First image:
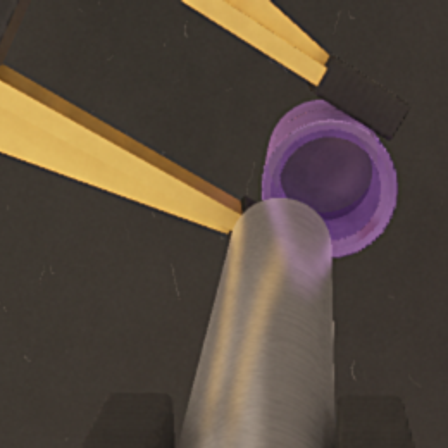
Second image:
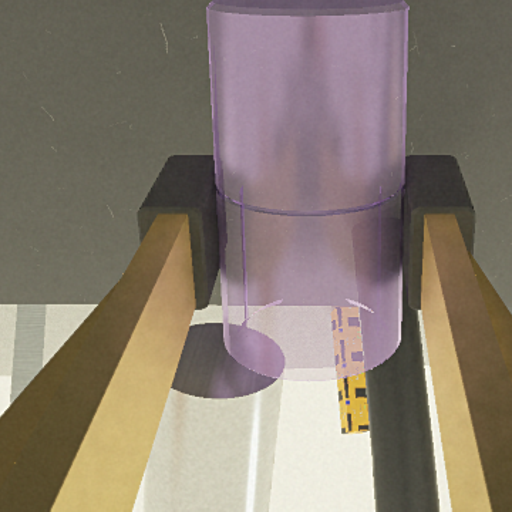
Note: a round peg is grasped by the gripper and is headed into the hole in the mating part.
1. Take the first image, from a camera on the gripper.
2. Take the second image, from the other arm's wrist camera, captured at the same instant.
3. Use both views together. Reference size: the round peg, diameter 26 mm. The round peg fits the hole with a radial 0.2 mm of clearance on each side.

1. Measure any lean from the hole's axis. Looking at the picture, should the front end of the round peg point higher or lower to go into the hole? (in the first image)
lower
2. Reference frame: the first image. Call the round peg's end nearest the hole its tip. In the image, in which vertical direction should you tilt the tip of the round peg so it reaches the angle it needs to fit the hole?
Down
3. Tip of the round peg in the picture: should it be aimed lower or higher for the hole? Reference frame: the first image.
lower
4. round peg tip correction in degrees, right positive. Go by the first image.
-1.7
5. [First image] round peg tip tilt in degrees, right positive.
1.7
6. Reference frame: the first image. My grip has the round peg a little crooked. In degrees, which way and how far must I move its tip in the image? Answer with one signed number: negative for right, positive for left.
1.7°
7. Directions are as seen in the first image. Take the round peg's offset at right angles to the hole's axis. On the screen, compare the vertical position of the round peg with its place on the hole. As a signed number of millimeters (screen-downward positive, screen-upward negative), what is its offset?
+13.7 mm
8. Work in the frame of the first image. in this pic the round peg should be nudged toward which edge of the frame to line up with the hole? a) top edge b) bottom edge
a
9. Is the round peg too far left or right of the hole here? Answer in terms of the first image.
left
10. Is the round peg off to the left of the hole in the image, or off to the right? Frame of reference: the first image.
It's off to the left.
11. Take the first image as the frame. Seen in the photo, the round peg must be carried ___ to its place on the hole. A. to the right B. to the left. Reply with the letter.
A
